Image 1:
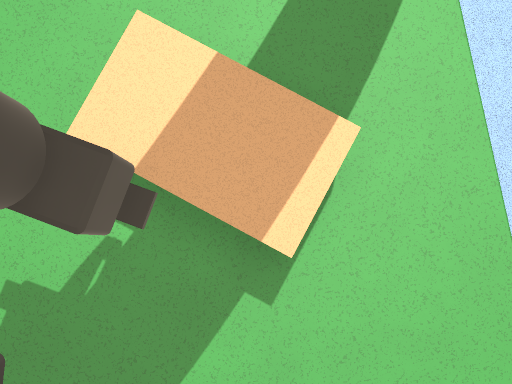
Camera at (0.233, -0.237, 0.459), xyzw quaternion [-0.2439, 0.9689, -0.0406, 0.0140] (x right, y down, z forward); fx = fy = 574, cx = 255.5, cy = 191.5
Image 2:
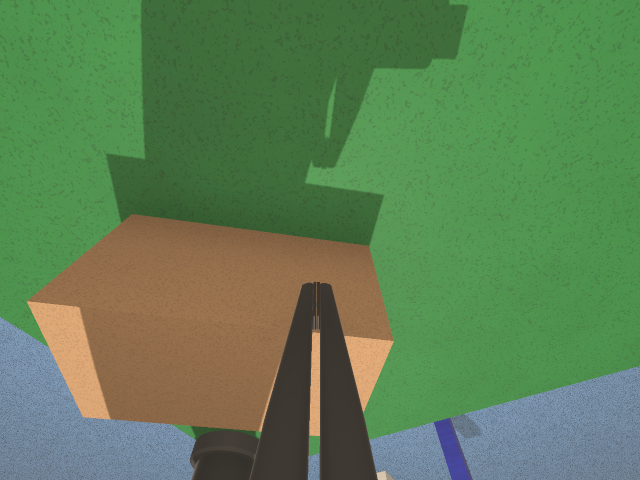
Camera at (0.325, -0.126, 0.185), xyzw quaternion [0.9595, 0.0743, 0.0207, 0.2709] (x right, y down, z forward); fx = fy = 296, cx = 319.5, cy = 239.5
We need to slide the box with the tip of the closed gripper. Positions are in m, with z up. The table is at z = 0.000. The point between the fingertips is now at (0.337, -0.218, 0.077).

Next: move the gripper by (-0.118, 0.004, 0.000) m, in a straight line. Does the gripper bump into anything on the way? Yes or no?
No

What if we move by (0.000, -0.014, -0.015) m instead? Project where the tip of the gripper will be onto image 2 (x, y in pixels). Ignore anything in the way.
(313, 289)

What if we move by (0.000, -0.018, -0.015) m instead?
(312, 295)

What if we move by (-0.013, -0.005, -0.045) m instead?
(295, 242)

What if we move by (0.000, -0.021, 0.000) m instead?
(310, 320)
